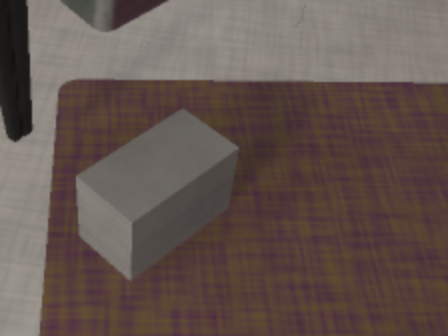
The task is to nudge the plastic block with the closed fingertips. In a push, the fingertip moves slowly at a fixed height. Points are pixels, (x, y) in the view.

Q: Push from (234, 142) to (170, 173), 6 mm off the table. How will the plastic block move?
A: It slides, and turns counterclockwise by about 10° (seen from above).
